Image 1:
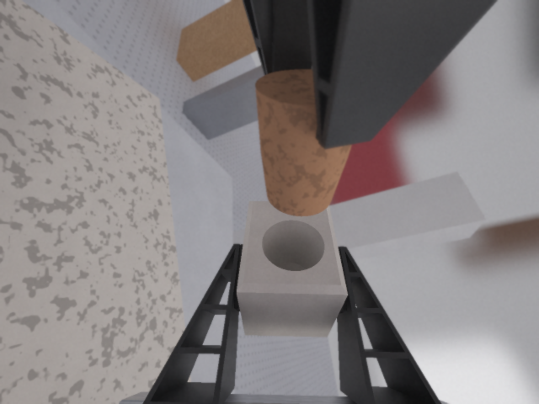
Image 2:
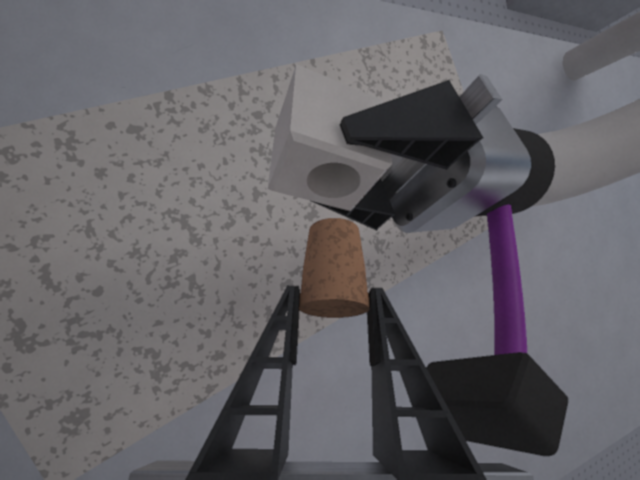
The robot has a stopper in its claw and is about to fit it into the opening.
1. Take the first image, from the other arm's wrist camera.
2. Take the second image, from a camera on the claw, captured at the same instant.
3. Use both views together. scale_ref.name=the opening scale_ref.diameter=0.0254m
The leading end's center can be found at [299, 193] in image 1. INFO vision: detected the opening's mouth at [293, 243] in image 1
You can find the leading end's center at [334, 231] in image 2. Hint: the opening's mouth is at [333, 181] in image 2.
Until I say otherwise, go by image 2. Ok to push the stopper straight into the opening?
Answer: Yes. It's lined up and straight, so push it straight in.
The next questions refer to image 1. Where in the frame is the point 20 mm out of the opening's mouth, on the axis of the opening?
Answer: [297, 208]
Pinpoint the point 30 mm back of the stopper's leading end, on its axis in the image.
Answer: [309, 100]
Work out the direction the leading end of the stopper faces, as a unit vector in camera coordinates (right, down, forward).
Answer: [-0.02, 0.73, 0.68]
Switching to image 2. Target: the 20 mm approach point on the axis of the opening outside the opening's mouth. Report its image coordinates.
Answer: [333, 217]
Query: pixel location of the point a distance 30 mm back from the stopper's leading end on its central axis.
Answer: [334, 300]
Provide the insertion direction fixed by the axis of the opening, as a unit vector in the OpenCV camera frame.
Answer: [0.00, -0.88, 0.47]
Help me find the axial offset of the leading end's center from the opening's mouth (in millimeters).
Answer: 27 mm
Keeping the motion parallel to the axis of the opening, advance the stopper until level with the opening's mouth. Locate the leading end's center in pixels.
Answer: [333, 181]
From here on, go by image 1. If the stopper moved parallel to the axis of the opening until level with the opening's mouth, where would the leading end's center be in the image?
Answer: [293, 243]
